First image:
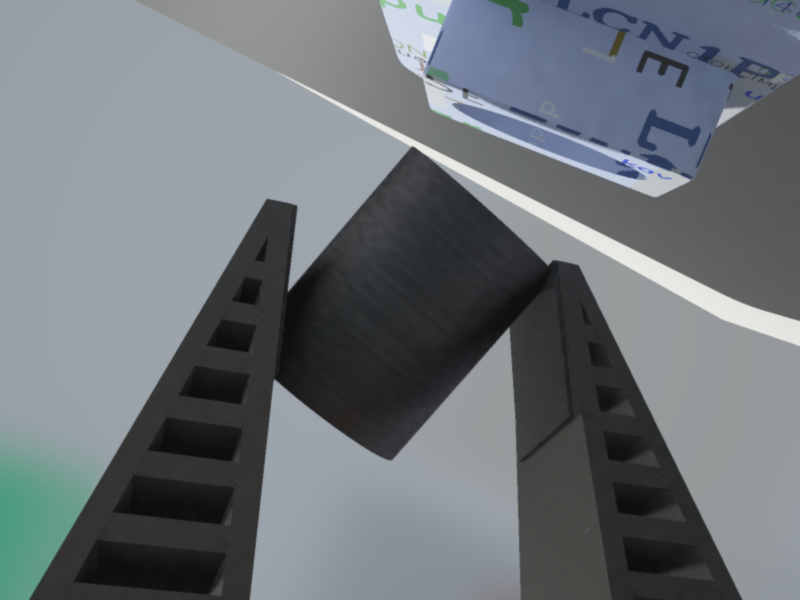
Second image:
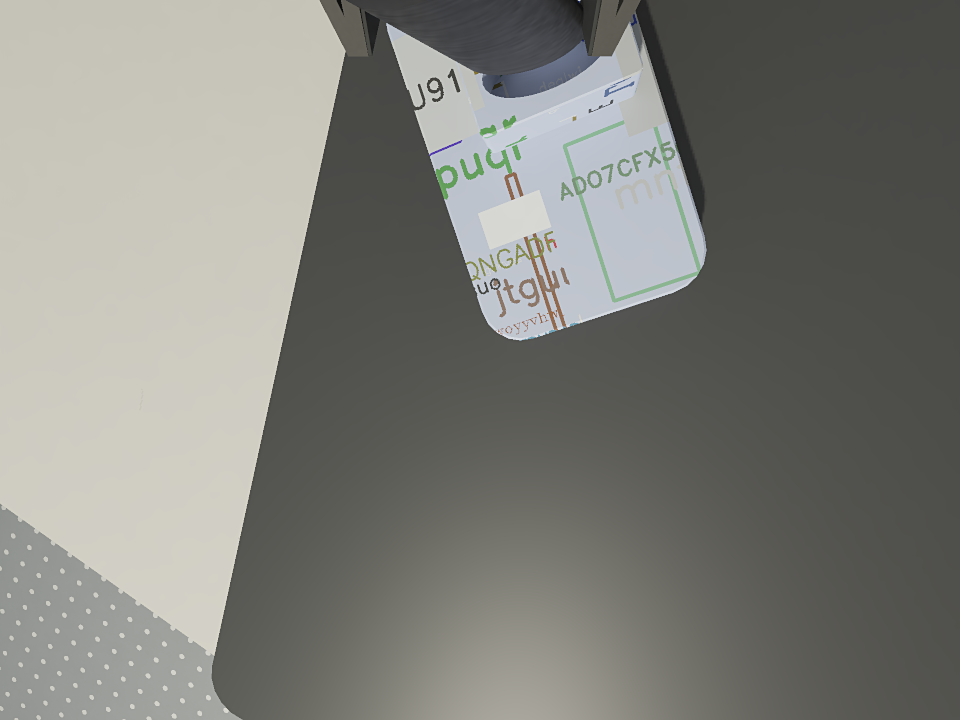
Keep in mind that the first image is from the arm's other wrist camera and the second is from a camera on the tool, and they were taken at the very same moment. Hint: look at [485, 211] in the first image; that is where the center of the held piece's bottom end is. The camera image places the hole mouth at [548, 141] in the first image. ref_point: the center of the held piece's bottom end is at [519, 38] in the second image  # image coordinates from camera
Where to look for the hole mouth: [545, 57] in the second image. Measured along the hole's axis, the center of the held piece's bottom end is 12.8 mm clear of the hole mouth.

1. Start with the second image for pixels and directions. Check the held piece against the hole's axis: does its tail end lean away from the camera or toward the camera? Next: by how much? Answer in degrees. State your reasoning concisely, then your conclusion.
Leading end at [519, 38]
10 mm back along its center line: [498, 21]
If it were straight, that would be at [514, 12]
The difference has a component of 2.4 px toward the camera
At about 5.67 px/mm, that's 2.4 / 5.67 = 0.4 mm
Its tail end leans asin(0.4 / 10) = 2° that way, so its leading end points away from the camera
=> Toward, 2°
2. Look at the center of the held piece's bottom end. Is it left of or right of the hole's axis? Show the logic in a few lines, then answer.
Leading end at [519, 38], hole at [545, 57]
Gap along the axis ≈ 12.8 mm
Pushed straight in, it lands at [525, 65]
Its miss has a component of 20.6 px left
Scale that way ≈ 4.53 px/mm
Offset = 20.6 / 4.53 = 4.5 mm
=> Left
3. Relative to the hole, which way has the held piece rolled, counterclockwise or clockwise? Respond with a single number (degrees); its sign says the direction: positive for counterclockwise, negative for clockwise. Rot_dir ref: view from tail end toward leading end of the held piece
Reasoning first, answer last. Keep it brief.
Across its leading end, its midline runs from [519, 3] to [520, 72]
Matched to the hole, that would run from [510, 7] to [529, 68]
So it's rolled about 19° clockwise
=> -19
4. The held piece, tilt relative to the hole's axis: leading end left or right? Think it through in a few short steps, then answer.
Leading end at [519, 38]
10 mm back along its center line: [498, 21]
If it were straight, that would be at [514, 12]
The difference has a component of 17.6 px left
At about 5.49 px/mm, that's 17.6 / 5.49 = 3.2 mm
Its tail end leans asin(3.2 / 10) = 19° that way, so its leading end points right
=> Right
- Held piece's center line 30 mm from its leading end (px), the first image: [352, 365]
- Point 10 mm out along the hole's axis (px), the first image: [522, 205]
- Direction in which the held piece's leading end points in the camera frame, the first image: [0.65, -0.75, -0.07]
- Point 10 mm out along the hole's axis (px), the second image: [542, 35]
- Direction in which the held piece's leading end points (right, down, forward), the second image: [0.47, -0.21, 0.86]
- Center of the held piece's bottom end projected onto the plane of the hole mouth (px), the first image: [519, 130]
